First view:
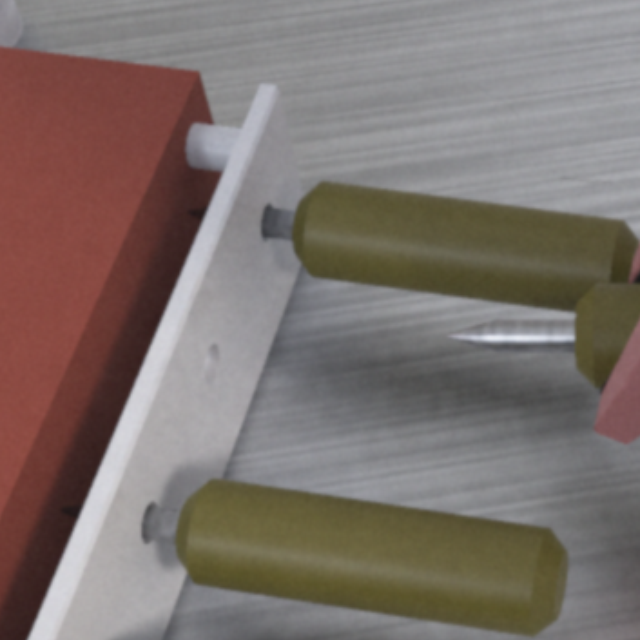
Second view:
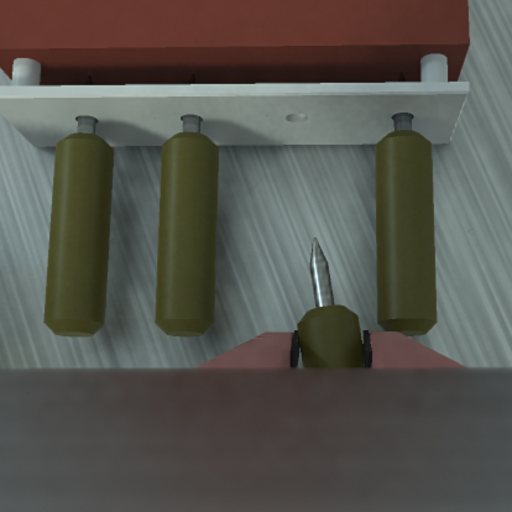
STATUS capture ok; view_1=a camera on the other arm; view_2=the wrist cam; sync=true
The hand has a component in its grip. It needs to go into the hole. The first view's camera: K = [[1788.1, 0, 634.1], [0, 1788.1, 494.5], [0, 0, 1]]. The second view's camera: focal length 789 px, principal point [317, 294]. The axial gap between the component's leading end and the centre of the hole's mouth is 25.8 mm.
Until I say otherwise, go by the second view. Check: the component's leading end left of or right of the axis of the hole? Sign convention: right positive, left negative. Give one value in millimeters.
3.4
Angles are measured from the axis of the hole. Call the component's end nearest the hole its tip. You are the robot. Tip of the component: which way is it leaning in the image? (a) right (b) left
b
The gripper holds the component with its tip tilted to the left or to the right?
The tip is tilted to the left.
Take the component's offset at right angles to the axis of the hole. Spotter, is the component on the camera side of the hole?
Yes
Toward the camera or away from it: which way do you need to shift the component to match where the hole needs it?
Away
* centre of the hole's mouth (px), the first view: [212, 363]
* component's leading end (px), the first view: [448, 335]
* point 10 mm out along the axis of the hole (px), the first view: [301, 376]
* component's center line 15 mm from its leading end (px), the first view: [591, 336]
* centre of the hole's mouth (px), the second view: [296, 118]
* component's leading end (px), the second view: [314, 237]
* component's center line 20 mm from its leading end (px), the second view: [331, 345]
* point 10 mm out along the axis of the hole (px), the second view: [296, 166]
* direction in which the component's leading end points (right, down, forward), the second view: [-0.15, -0.97, 0.21]
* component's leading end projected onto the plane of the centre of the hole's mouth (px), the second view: [314, 105]
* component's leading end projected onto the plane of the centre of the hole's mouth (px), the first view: [211, 302]
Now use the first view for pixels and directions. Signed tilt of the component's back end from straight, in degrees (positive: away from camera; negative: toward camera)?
+4°
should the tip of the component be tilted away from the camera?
yes
